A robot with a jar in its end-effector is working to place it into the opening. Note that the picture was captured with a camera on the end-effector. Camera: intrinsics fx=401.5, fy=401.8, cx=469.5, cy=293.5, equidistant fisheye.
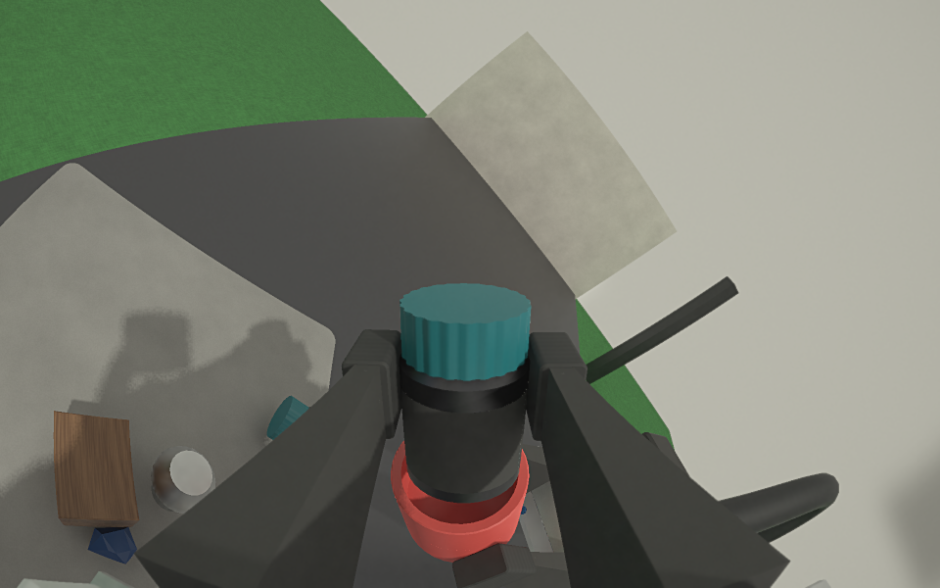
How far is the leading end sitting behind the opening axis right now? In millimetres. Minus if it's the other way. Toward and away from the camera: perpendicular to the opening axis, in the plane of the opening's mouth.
-3
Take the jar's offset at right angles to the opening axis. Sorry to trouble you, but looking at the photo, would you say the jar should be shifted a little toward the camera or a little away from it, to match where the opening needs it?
away
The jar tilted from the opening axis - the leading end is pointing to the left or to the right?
Left
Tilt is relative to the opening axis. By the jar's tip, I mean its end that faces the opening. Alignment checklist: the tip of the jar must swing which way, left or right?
right
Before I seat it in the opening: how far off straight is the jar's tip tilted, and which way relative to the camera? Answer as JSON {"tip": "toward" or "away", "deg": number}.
{"tip": "toward", "deg": 20}
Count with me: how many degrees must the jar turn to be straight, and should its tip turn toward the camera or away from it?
20 degrees, away from the camera.
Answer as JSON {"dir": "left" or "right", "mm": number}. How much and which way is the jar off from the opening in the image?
{"dir": "right", "mm": 1}
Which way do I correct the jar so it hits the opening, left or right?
left
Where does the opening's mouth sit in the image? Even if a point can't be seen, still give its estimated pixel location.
[459, 470]
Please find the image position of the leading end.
[463, 468]
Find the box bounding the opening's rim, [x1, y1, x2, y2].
[401, 423, 518, 523]
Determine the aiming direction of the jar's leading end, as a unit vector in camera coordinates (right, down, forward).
[-0.02, 0.96, 0.29]
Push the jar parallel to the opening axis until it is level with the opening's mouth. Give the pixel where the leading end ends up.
[463, 479]
